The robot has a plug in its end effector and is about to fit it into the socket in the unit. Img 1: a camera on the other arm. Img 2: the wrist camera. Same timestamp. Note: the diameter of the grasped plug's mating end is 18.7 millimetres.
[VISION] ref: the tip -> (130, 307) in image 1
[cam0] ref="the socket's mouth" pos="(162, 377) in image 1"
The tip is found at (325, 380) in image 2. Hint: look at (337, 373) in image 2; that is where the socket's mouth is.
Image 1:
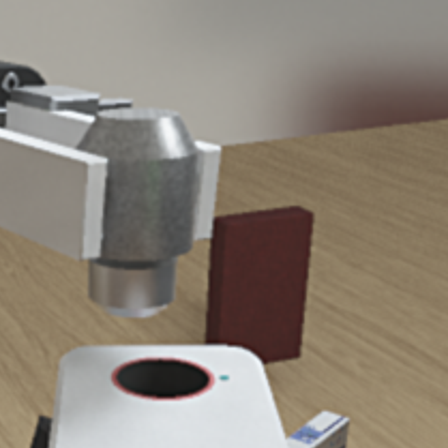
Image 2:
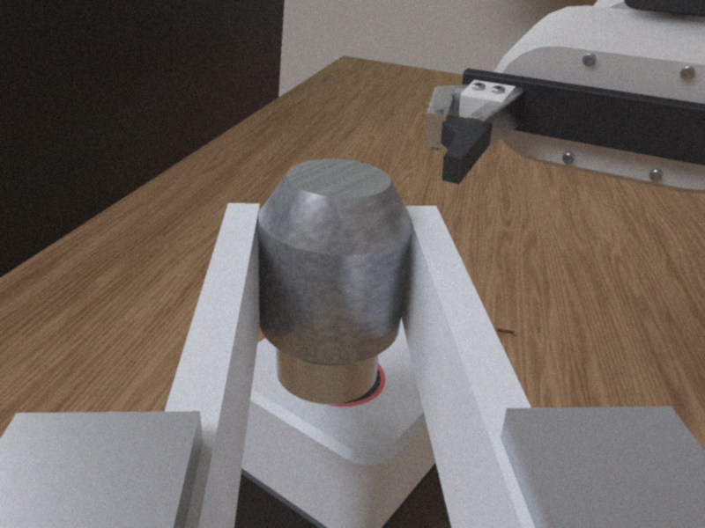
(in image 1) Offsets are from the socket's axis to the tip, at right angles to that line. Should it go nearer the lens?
Yes
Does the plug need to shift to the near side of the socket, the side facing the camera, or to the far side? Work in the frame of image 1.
near
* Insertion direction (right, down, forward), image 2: [-0.11, 0.88, 0.47]
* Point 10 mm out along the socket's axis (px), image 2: (342, 335)
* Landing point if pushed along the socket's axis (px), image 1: (130, 349)
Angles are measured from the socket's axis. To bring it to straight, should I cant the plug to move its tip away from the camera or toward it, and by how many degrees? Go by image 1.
Tip away from the camera, 3°
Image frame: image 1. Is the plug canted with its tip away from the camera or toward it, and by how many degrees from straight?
Tip toward the camera, 3°
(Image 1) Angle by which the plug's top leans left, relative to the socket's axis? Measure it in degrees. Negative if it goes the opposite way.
-1
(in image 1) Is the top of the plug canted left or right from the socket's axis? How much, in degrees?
1° right
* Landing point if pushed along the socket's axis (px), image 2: (320, 421)
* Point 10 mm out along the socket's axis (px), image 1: (164, 333)
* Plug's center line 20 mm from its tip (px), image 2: (331, 290)
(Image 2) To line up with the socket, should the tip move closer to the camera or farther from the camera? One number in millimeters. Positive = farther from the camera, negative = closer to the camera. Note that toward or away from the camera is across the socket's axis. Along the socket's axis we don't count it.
+15.4
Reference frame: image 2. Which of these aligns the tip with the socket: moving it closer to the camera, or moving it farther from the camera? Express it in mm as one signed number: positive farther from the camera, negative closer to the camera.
+15.4
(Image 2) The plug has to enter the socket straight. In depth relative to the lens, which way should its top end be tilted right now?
Away from the lens
